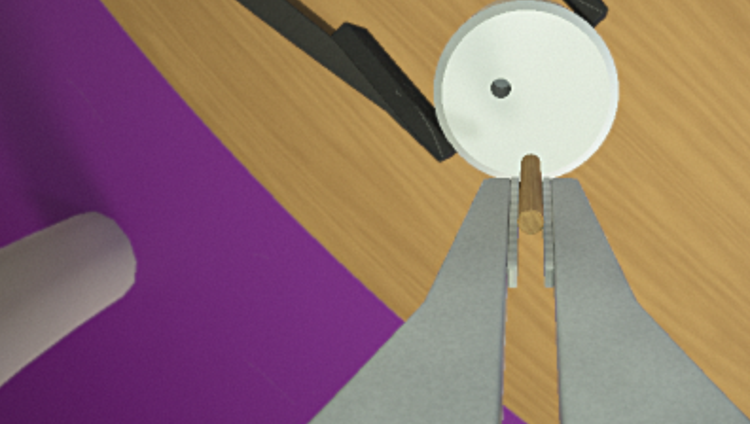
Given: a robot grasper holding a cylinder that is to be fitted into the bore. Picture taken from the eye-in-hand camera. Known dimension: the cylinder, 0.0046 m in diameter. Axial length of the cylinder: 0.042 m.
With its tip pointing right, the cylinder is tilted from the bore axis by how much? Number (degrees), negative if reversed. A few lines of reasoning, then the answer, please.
Tip at [530, 163]
30 mm back along its center line: [530, 201]
If it were straight, that would be at [534, 205]
The difference has a component of 3.6 px left
At about 5.29 px/mm, that's 3.6 / 5.29 = 0.7 mm
Its rear end leans asin(0.7 / 30) = 1° that way, so its tip points right
Final answer: 1

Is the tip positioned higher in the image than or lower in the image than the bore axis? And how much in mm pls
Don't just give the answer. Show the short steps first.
Tip at [530, 163], bore at [500, 88]
Gap along the axis ≈ 9.0 mm
Pushed straight in, it lands at [529, 153]
Its miss has a component of 64.9 px down in the image
Scale that way ≈ 4.03 px/mm
Offset = 64.9 / 4.03 = 16.1 mm
Final answer: lower, 16.1 mm

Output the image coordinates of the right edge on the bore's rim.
[511, 88]

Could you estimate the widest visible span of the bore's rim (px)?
21 px

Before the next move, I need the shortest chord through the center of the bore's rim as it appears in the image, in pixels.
20 px

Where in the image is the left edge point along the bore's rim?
[490, 88]

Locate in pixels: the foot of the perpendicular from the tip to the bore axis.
[500, 94]
